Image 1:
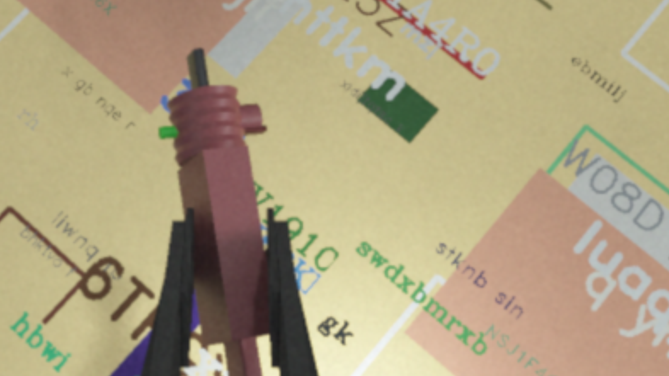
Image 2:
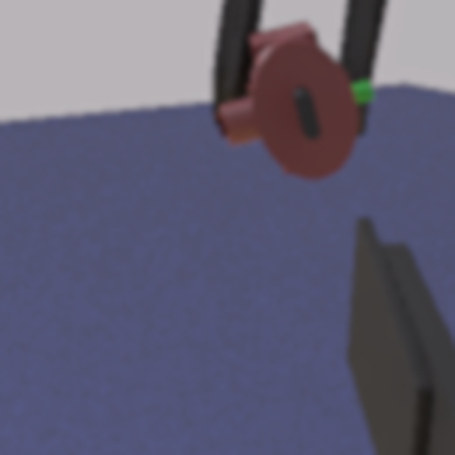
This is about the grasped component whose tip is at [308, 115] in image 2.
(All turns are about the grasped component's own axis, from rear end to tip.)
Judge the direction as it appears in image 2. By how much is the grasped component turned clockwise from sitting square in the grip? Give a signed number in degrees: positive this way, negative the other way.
-18
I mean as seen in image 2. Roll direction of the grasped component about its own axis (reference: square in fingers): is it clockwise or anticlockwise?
anticlockwise
